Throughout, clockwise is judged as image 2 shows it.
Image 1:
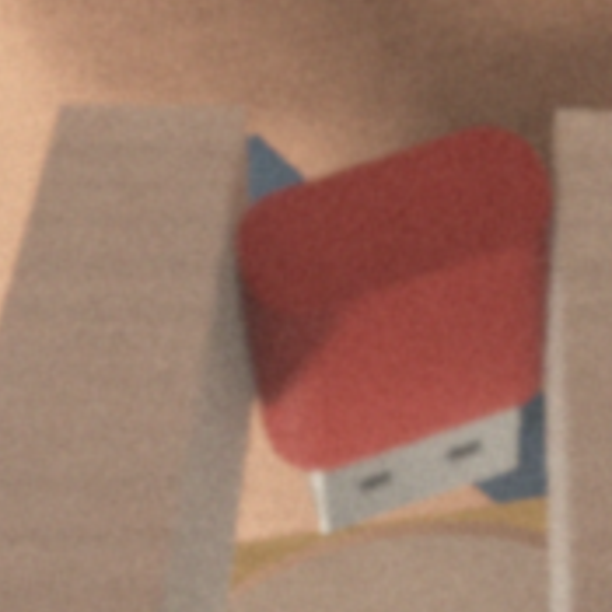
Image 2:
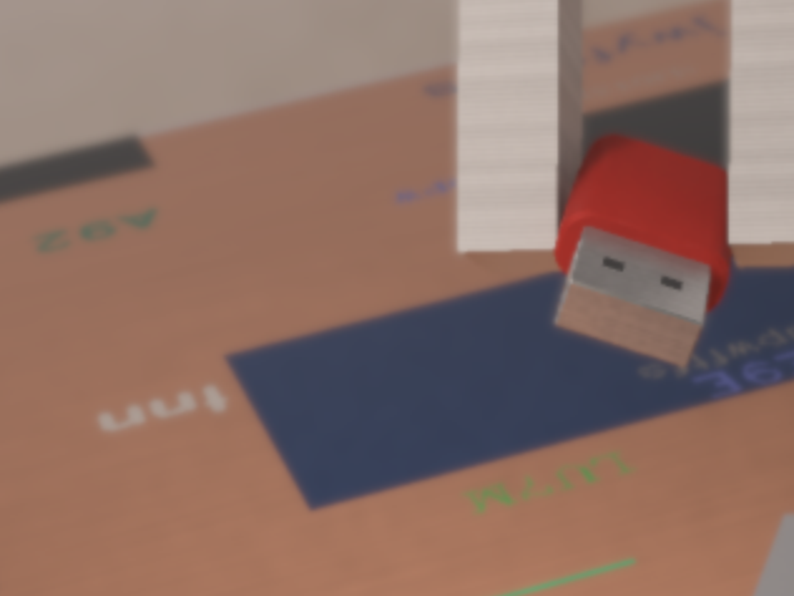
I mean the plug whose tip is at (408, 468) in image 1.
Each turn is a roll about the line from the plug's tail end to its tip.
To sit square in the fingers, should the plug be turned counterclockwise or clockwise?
counterclockwise
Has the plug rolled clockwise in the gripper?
yes
